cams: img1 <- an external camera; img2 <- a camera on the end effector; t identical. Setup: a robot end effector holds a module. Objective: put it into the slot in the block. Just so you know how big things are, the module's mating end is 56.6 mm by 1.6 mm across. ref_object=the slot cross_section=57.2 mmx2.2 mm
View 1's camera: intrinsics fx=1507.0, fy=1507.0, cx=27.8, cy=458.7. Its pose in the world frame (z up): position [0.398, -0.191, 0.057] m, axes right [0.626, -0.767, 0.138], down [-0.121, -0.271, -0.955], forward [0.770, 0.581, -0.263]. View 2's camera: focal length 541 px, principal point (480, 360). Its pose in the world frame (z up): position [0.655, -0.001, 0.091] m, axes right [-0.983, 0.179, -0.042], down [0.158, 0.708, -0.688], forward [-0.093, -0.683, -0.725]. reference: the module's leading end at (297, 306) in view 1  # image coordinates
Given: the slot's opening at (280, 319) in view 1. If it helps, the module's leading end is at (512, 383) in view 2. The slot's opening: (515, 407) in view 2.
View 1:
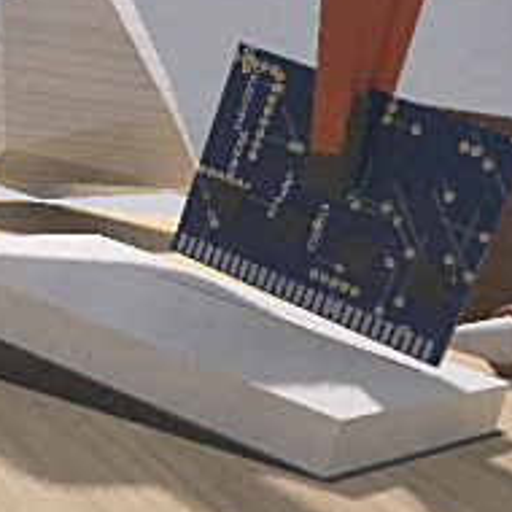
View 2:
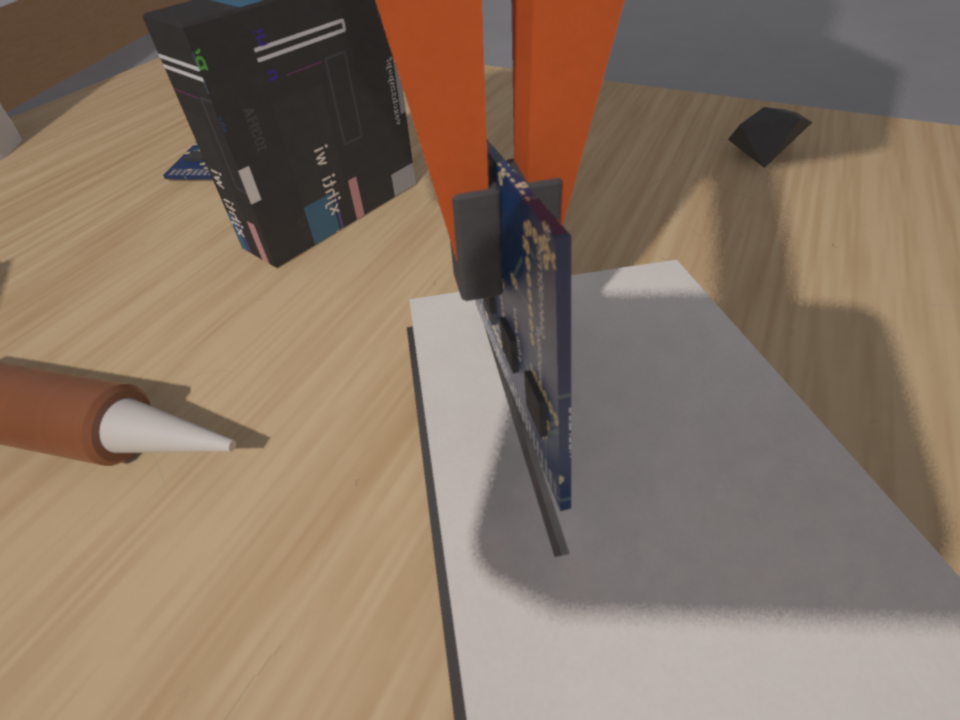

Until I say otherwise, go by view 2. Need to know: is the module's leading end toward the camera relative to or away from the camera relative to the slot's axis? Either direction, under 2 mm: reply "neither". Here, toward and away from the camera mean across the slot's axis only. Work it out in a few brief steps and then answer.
View 2: leading end at (512, 383), slot at (515, 407)
View 1: leading end at (297, 306), slot at (280, 319)
Let g be the gap along the axis, d the offset away from view 2's camera, and s the offset to the right in view 2
s ≈ -0.4 mm
In view 2 it looks 4.3 mm out along the axis: 0.69 g + 0.72 d = 4.3
In view 1 it looks 3.1 mm out along the axis: 0.98 g - 0.12 d - 0.15 s = 3.1
Solving: g = 3.4 mm, d = 2.7 mm
Final answer: Away
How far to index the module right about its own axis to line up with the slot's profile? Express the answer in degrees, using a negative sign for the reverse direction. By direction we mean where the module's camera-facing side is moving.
-2
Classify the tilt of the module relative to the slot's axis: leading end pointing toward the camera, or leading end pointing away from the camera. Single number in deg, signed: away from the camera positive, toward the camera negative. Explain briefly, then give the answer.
If it were straight, the module would be seen about 46° from end-on
It's seen about 50° from end-on
Its back end leans 50 - 46 = 4° away from the camera, so its leading end points toward the camera
Final answer: -4
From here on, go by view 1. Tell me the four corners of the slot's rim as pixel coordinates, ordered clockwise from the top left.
(153, 273), (159, 273), (422, 370), (416, 371)
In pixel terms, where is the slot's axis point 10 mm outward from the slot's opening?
(295, 266)
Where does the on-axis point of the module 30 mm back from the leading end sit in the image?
(357, 145)
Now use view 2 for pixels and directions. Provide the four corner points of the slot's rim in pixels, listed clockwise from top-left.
(481, 315), (491, 314), (569, 552), (553, 555)
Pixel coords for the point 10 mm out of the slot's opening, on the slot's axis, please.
(514, 365)
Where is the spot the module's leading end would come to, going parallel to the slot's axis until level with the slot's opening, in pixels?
(512, 397)
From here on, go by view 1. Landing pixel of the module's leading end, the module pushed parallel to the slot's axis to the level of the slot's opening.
(292, 324)
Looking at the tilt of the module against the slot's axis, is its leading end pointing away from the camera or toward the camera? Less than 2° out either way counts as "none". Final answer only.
none
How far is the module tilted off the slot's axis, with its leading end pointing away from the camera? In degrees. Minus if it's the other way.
0
